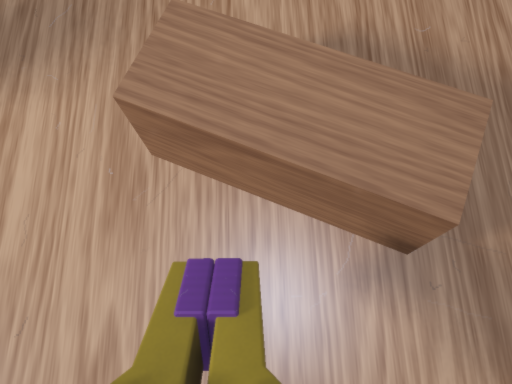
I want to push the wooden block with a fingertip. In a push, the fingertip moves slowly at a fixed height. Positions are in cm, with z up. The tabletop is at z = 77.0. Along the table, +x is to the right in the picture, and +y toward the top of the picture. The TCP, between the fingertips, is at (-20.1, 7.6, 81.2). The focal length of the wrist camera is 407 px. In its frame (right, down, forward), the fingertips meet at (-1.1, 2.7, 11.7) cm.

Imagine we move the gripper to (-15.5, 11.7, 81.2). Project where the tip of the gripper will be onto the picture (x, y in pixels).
(369, 153)

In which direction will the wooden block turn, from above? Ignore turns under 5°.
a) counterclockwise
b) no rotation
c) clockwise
a

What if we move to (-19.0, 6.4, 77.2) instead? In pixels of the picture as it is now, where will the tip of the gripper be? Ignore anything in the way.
(261, 332)
